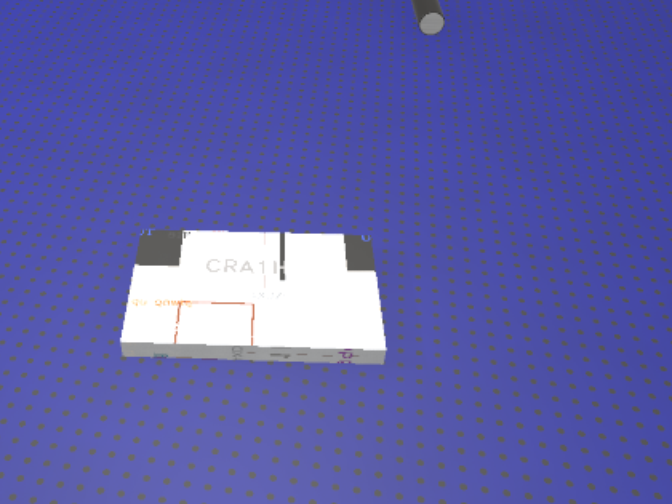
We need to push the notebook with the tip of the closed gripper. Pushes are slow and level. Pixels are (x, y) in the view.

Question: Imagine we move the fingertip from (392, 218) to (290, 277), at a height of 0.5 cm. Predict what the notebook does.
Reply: It slides, and turns clockwise by about 15° (seen from above).
